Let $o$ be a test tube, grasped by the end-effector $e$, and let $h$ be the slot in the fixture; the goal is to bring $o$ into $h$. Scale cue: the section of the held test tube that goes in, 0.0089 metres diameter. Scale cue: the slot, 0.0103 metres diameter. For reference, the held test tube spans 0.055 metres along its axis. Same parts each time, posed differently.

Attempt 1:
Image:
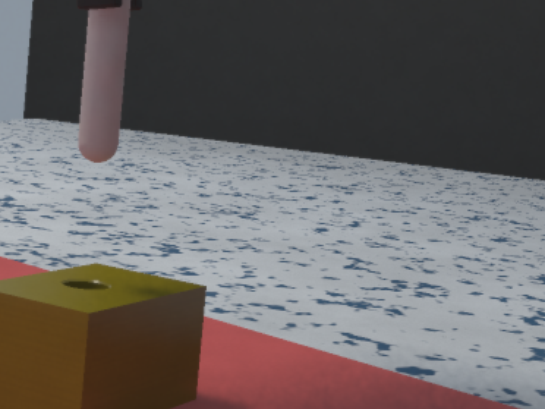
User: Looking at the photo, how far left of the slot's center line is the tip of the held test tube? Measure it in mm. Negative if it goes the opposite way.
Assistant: 0.0
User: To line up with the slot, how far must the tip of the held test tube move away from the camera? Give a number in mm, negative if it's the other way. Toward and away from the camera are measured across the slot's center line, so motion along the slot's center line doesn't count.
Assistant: 0.0
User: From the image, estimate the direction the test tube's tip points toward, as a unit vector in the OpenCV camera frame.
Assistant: [-0.09, 0.99, 0.07]

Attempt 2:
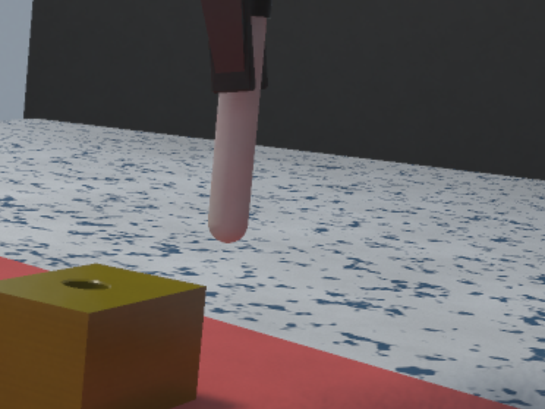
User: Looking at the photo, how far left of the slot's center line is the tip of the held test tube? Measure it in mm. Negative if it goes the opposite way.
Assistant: -29.9
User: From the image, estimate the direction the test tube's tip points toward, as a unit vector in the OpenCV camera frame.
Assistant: [-0.08, 0.99, 0.07]

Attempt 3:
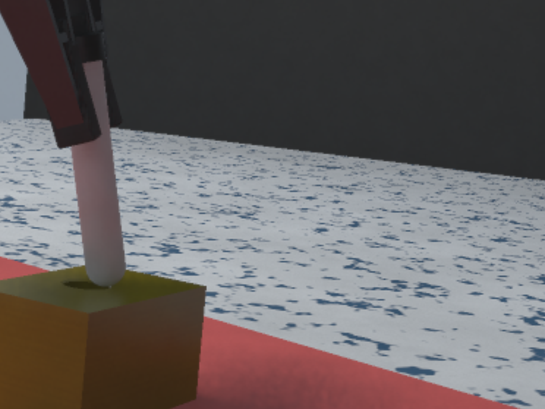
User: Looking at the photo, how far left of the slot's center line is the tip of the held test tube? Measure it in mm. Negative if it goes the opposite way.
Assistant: -4.8
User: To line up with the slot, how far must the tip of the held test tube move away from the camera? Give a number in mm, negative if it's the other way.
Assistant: 1.0
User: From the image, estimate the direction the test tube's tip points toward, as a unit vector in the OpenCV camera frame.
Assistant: [0.11, 0.98, 0.14]

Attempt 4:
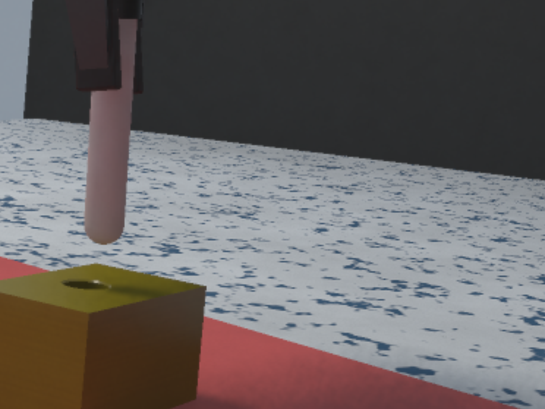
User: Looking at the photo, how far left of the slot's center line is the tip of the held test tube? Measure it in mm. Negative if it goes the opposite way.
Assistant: -2.9
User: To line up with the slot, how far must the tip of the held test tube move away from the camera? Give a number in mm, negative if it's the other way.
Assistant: 1.2
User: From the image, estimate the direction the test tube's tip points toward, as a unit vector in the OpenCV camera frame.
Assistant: [-0.06, 0.99, 0.15]

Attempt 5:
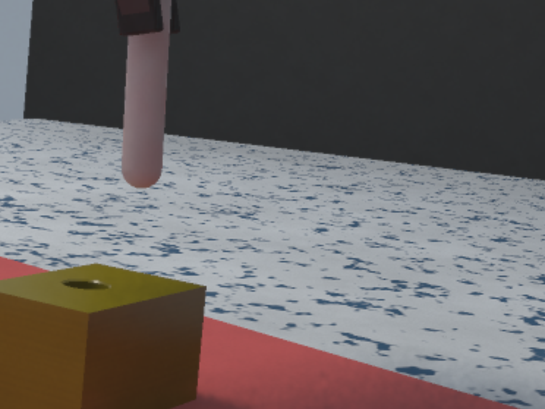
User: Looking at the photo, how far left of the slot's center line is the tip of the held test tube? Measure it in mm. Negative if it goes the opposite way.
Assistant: -10.1
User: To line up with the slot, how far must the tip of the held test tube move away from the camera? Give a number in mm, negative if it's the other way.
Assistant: 2.5
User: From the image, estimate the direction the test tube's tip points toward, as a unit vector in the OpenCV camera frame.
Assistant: [-0.05, 1.00, 0.03]

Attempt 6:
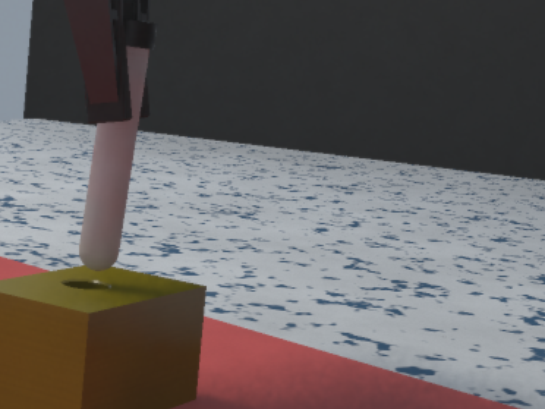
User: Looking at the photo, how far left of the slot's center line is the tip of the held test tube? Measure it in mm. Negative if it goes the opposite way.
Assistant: -1.9
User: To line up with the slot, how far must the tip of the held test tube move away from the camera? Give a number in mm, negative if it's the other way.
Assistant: 0.5
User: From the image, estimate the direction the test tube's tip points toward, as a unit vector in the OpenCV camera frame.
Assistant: [-0.15, 0.99, 0.09]

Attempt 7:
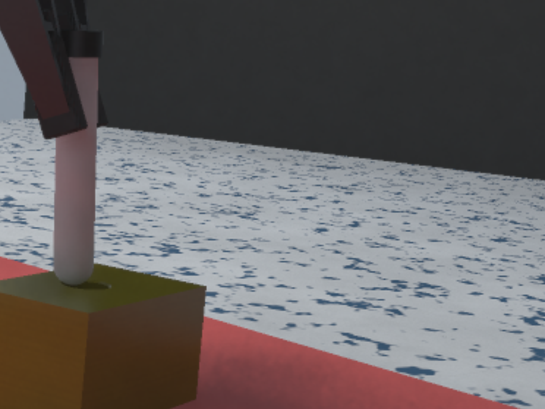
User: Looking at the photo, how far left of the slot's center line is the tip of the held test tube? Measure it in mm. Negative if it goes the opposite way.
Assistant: 2.9
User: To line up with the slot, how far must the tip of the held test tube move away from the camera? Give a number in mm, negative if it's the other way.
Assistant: 2.4
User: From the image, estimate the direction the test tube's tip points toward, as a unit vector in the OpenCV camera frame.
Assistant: [-0.03, 1.00, 0.09]

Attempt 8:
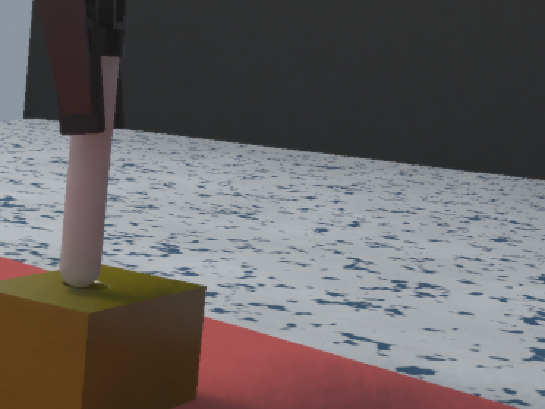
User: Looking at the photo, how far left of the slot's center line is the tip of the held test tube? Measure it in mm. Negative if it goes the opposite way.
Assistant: 1.7
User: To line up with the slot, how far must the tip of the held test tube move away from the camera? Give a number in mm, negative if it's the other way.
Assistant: 8.3
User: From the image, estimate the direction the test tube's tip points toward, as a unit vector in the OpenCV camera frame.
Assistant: [-0.09, 0.99, 0.07]
